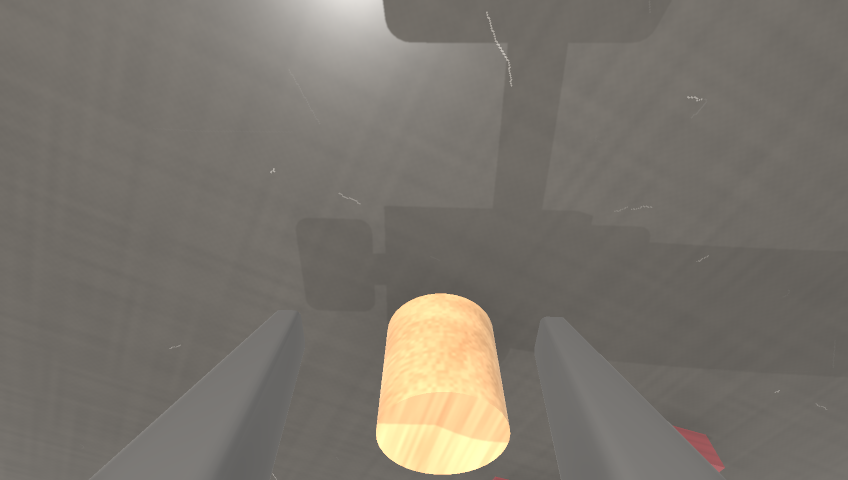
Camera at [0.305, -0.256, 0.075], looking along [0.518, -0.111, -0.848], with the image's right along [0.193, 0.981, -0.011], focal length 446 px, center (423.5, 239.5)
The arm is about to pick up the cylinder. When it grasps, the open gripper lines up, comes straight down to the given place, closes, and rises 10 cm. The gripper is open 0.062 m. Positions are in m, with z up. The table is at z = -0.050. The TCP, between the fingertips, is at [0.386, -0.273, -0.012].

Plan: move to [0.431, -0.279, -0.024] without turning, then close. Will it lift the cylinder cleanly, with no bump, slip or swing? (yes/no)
yes

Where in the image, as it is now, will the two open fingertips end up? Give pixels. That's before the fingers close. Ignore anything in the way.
[341, 400] and [522, 404]
